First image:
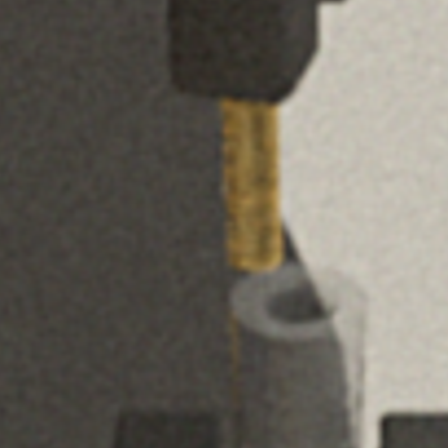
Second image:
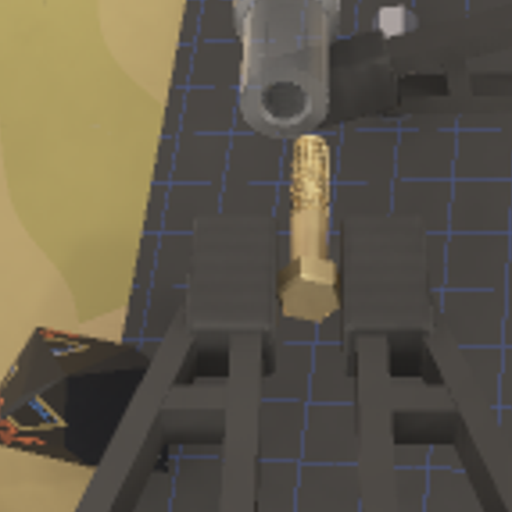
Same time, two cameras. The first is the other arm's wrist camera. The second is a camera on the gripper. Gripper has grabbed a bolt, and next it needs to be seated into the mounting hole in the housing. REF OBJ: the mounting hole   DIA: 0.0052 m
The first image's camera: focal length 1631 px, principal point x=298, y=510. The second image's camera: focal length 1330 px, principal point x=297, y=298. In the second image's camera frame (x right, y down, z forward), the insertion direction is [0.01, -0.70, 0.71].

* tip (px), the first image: x=254, y=259
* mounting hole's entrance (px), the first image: x=298, y=300
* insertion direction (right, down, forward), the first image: [0.00, 0.77, 0.64]
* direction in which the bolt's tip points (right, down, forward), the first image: [0.00, 0.76, 0.64]
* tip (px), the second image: x=310, y=147
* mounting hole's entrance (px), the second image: x=284, y=103
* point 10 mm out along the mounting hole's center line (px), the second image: x=282, y=158
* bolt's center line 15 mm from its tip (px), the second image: x=309, y=234
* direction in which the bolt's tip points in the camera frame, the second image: [0.01, -0.70, 0.71]
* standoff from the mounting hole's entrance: 5 mm
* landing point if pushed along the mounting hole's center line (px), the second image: x=310, y=121
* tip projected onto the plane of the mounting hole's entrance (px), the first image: x=256, y=317
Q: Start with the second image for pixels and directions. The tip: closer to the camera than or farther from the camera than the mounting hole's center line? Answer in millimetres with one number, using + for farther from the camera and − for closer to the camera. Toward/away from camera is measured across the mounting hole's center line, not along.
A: +2
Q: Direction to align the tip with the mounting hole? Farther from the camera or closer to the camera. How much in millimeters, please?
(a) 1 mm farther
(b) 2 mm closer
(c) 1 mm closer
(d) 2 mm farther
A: b
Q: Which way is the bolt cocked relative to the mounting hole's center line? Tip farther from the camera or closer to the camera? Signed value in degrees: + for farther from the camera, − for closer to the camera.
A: 0
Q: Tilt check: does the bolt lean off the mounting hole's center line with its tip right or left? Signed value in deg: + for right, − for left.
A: 0
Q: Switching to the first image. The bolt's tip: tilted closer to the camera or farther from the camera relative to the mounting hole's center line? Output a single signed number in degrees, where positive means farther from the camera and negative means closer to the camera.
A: 0
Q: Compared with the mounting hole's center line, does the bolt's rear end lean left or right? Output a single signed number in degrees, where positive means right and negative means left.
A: 0
